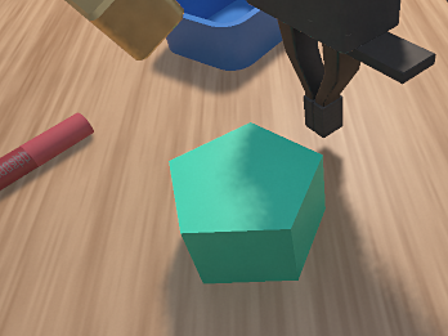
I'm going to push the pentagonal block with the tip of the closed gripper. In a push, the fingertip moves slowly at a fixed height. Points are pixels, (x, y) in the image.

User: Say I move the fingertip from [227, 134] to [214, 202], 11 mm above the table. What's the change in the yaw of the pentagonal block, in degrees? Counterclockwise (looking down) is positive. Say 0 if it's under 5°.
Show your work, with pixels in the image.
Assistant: In the image, it goes mostly down.
The center of mass is at [250, 204]. Projected to the push's height, it's at [253, 216].
The push's line passes left of the center of mass.
Pushing down, left of the center of mass, turns it counterclockwise.
Answer: 18
